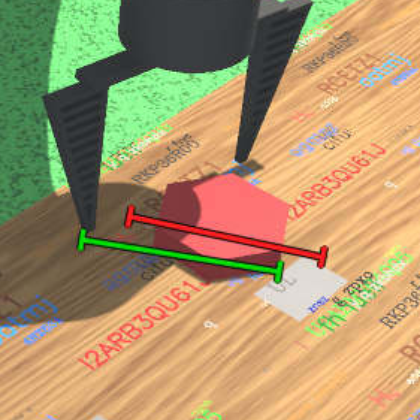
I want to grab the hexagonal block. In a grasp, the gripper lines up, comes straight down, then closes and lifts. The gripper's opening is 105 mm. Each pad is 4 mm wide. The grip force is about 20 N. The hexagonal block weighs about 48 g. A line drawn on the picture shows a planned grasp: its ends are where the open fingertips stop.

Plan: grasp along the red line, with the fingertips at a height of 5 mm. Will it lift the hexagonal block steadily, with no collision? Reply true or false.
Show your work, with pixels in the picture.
Open fingertips: (129, 216) and (322, 257)
Way in: clear.
The fingers overlap it by 8 mm from their tips.
Width at the pads: 67 mm
Once gripped, the pads press on it head-on.
Weight: about 48 g
Center of mass: (221, 225), 7 mm horizontally from the middle of where it's gripped
The pads can hold that.
Answer: true
